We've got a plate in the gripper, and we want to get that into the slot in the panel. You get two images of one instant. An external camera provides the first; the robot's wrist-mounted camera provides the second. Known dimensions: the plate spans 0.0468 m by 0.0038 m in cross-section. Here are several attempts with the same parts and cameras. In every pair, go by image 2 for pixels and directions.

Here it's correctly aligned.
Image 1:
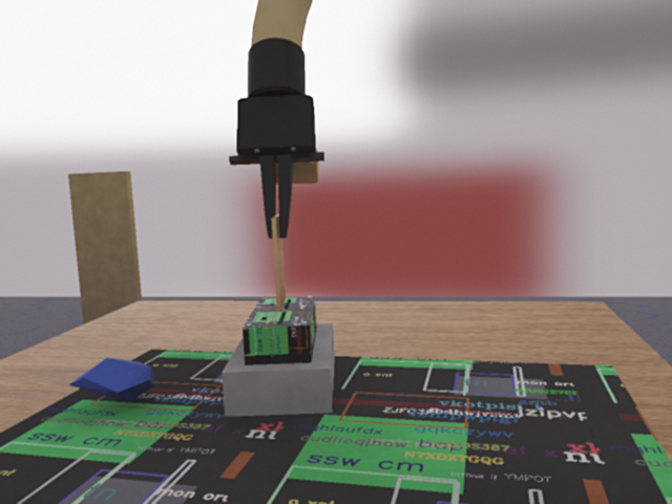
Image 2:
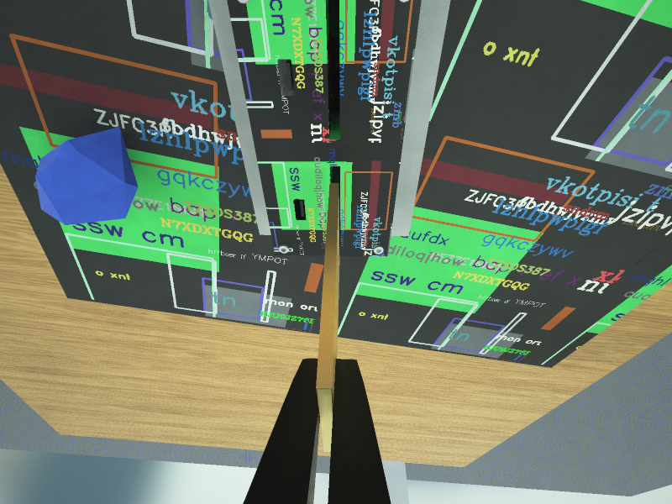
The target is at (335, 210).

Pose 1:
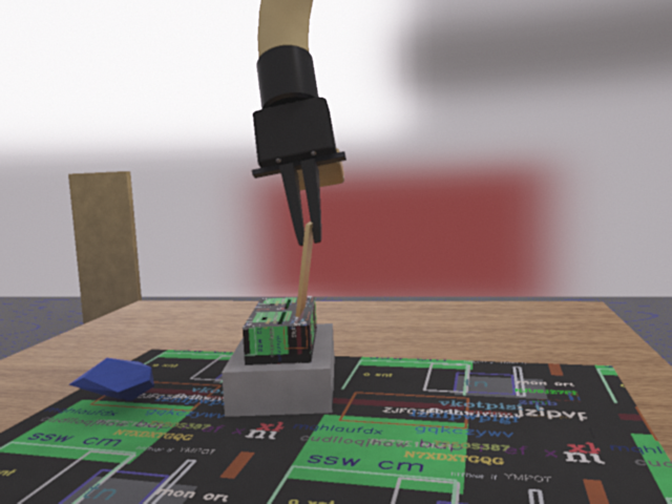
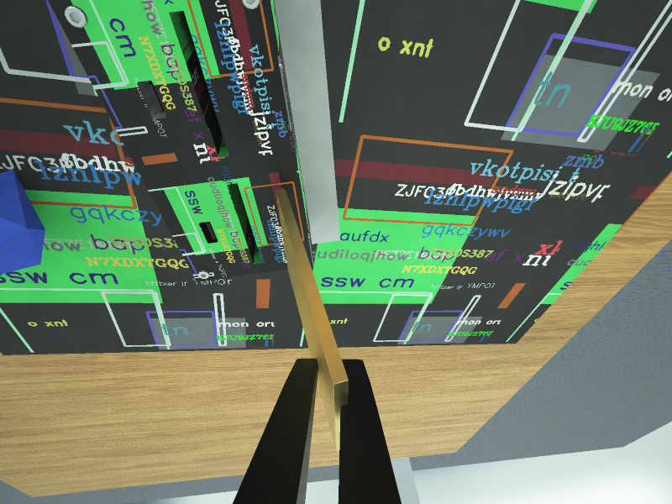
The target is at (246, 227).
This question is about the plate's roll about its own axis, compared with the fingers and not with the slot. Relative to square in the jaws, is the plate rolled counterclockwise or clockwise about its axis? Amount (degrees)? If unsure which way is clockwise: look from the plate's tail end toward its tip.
0°
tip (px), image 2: (286, 233)
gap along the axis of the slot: 5.8 mm

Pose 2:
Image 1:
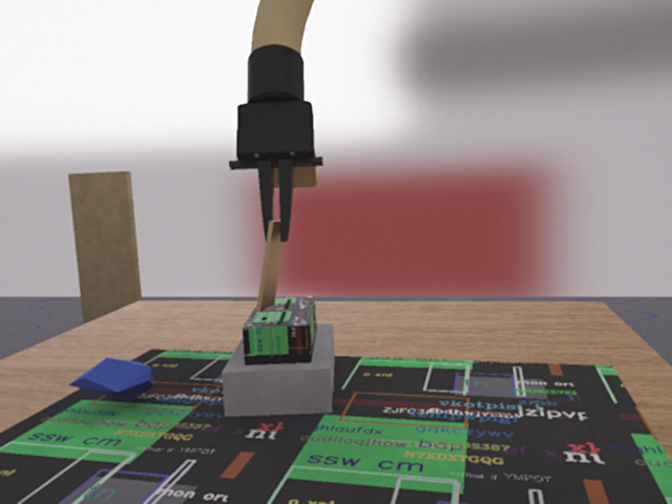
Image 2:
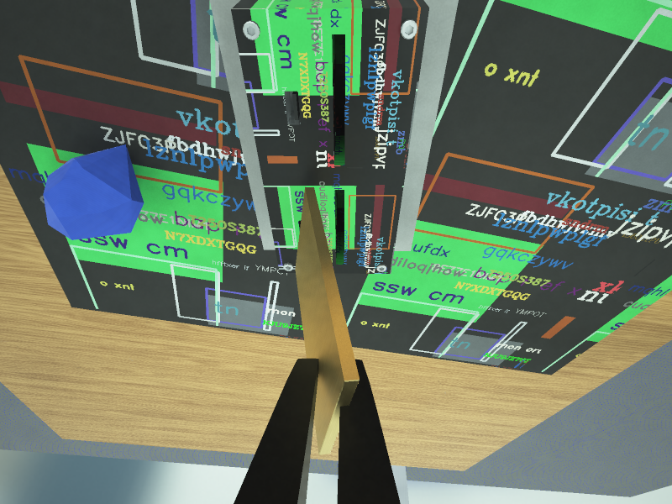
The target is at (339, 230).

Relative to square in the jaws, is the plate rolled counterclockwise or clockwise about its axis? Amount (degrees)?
10° clockwise
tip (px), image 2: (303, 231)
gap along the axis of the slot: 8.8 mm

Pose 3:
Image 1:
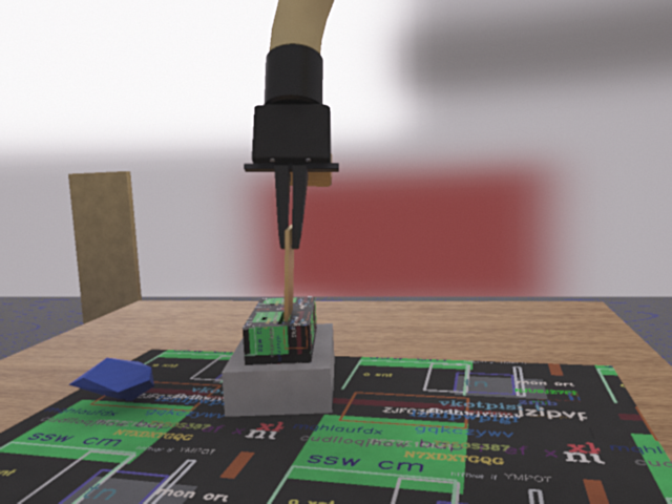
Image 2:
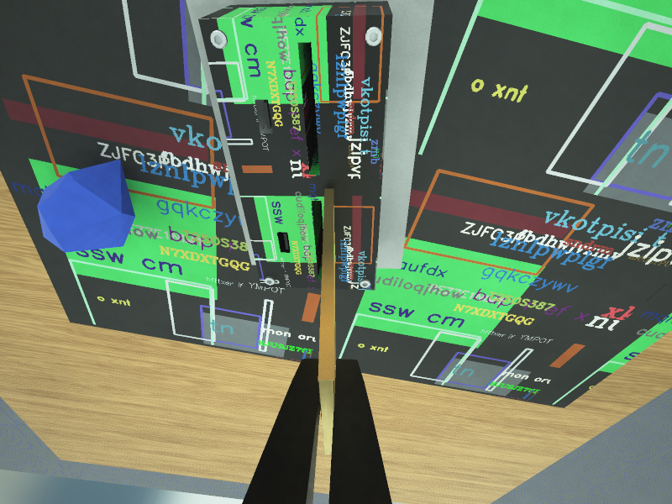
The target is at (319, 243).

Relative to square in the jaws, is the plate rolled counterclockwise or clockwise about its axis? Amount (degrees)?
0°
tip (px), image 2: (330, 232)
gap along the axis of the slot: 0.6 mm

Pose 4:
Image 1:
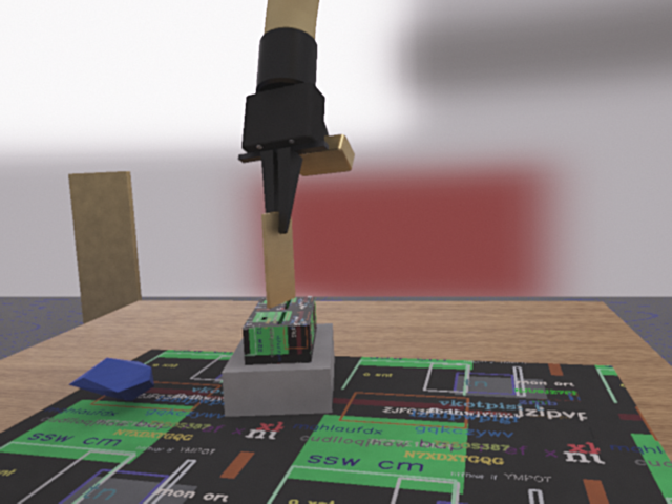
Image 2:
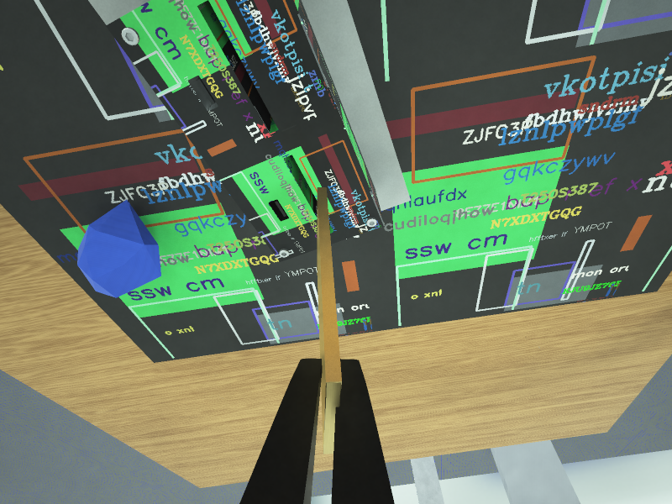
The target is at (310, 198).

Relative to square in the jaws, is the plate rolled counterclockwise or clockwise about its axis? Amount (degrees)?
3° clockwise
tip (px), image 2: (321, 231)
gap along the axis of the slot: 16.3 mm

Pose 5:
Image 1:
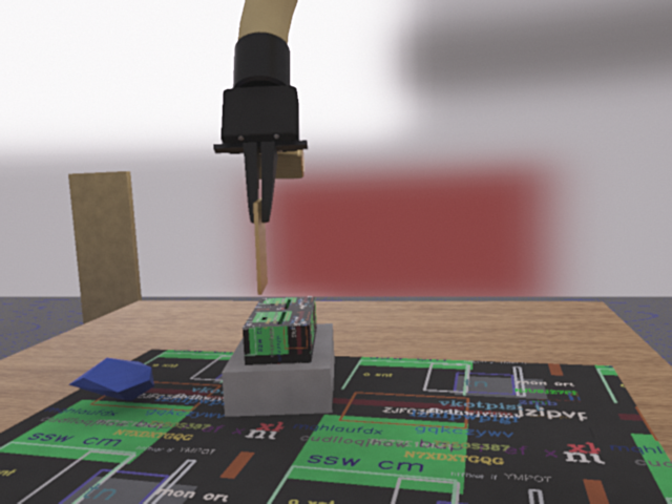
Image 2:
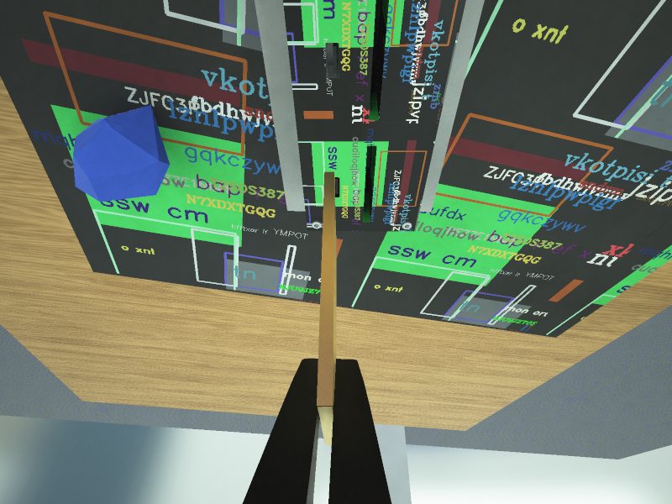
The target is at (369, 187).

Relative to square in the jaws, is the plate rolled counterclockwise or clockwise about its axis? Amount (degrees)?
0°
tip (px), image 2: (331, 214)
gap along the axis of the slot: 27.0 mm
